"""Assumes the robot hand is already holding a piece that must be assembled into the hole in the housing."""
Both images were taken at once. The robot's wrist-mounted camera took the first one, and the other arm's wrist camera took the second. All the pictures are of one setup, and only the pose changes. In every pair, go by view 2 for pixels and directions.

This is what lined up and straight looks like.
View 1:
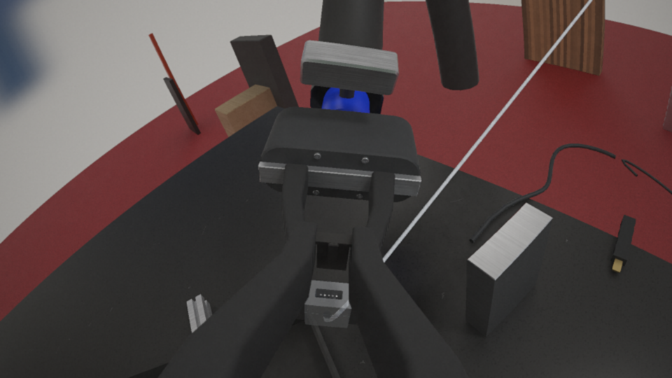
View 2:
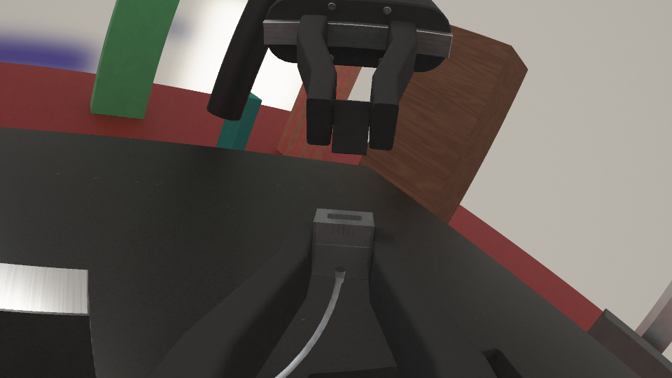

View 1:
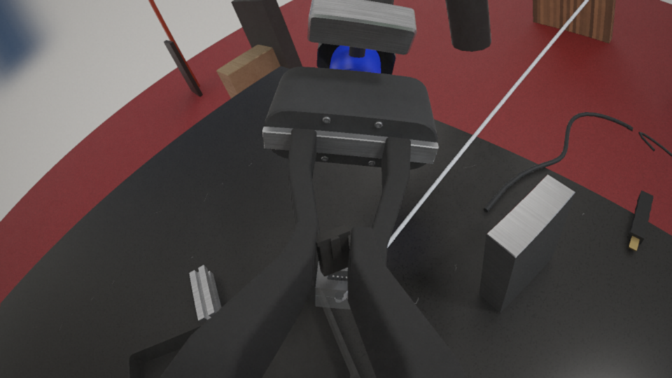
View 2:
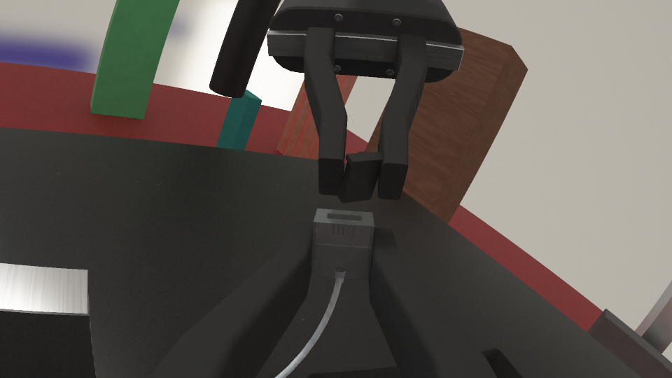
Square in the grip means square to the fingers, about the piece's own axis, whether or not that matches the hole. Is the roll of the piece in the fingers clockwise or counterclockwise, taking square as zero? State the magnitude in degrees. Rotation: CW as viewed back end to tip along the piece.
counterclockwise, 28.9°
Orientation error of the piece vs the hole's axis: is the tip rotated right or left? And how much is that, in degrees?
left, 9.8°
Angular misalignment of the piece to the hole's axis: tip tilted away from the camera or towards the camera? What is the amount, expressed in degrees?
away, 18.8°
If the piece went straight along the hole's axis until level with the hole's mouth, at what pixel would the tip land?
(352, 216)
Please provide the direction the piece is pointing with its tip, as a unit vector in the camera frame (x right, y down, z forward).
[-0.21, 0.77, 0.60]

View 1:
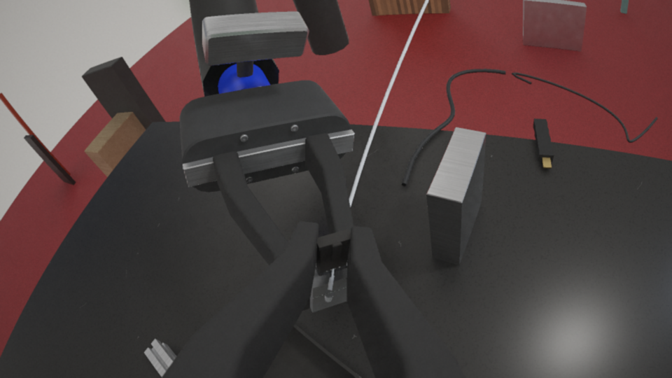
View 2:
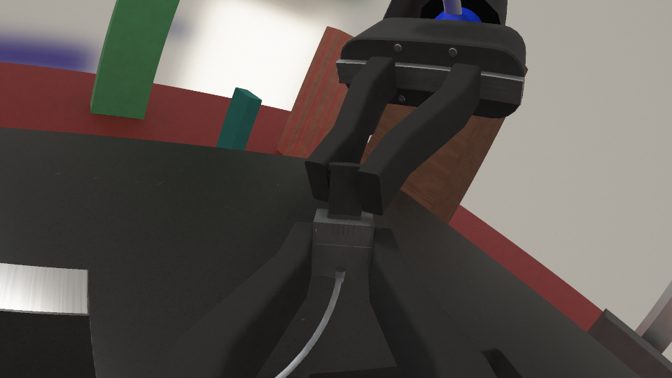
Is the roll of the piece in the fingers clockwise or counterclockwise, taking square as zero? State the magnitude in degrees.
counterclockwise, 26.4°
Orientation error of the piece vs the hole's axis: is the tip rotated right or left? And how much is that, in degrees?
0.0°
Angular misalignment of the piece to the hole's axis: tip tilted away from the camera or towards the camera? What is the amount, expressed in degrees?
towards, 0.4°
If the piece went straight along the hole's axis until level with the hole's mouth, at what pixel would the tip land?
(344, 217)
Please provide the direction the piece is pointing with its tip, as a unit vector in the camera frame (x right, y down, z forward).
[-0.07, 0.95, 0.30]

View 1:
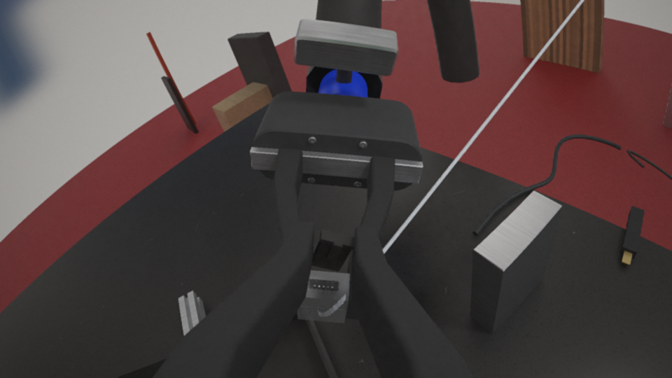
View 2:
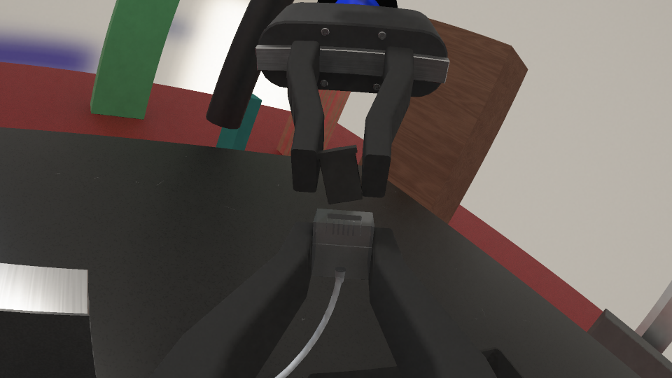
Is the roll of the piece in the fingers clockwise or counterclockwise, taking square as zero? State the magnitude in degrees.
counterclockwise, 0.1°
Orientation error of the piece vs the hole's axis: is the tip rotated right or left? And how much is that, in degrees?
right, 14.0°
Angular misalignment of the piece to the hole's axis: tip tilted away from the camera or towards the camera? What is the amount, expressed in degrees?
away, 1.0°
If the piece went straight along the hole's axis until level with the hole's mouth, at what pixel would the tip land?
(344, 221)
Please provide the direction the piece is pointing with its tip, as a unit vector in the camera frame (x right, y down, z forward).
[0.18, 0.93, 0.32]
